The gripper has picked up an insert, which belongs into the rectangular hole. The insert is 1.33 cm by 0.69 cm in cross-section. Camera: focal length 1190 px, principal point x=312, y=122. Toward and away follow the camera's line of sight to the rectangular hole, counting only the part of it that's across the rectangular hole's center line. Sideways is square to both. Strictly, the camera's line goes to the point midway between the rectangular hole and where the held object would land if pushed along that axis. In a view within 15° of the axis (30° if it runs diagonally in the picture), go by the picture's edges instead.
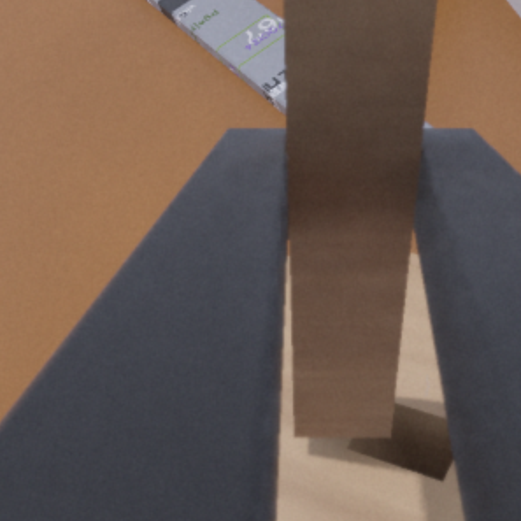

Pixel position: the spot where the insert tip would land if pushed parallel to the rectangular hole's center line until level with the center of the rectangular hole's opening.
x=347, y=424

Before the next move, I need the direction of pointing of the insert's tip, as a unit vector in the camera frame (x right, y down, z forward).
[0.00, 0.66, 0.75]

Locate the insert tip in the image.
x=341, y=414

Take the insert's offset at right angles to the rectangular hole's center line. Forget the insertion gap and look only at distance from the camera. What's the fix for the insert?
Move it toward the camera.

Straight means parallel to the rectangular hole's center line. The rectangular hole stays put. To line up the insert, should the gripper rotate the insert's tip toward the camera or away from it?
Rotate the tip 13° toward the camera.

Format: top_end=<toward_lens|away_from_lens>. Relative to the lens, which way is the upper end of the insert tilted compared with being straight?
top_end=toward_lens

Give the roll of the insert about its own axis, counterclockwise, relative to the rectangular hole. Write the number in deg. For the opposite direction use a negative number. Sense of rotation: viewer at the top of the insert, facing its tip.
29

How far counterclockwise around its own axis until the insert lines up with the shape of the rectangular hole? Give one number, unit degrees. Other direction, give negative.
-29

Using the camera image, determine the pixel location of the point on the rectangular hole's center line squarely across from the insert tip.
x=402, y=427

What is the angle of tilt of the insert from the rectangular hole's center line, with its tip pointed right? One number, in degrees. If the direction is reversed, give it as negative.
-15

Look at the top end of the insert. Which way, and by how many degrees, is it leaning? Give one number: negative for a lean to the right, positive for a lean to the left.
-15°

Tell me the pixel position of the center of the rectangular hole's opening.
x=407, y=437

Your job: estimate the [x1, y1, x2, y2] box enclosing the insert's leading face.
[293, 391, 390, 437]

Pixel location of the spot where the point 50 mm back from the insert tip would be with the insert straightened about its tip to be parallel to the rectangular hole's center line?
x=208, y=171

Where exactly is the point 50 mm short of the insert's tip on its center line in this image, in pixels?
x=350, y=192

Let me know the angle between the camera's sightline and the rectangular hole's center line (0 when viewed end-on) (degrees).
35 deg

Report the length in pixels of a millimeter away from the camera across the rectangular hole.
6.2

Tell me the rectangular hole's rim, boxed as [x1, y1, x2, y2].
[346, 396, 470, 482]
